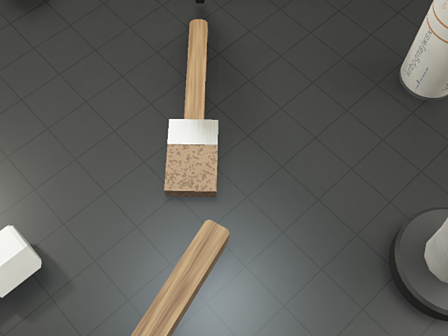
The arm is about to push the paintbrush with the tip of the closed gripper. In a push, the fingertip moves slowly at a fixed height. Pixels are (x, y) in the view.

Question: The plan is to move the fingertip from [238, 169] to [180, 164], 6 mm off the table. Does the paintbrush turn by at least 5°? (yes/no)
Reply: yes

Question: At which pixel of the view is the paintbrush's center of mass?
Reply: [194, 118]

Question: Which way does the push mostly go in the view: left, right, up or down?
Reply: left
